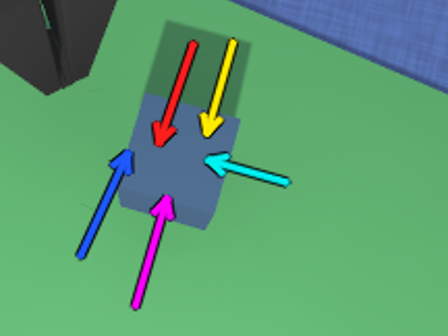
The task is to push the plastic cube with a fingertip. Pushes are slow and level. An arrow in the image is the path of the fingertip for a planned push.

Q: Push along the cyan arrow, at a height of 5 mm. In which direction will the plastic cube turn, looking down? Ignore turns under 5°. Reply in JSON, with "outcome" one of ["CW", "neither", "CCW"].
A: {"outcome": "CCW"}
